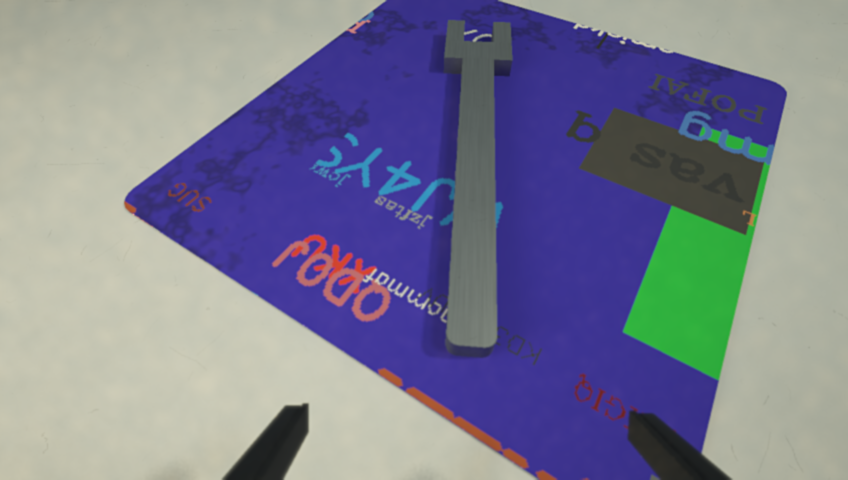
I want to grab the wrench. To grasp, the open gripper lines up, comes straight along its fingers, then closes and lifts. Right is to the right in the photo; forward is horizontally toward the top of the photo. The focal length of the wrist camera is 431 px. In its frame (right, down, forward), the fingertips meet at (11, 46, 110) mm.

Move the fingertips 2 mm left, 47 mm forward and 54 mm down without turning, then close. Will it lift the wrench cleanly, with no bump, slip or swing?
No

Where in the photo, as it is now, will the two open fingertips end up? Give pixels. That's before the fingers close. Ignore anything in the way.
(350, 329) and (543, 333)

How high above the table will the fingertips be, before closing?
7 mm
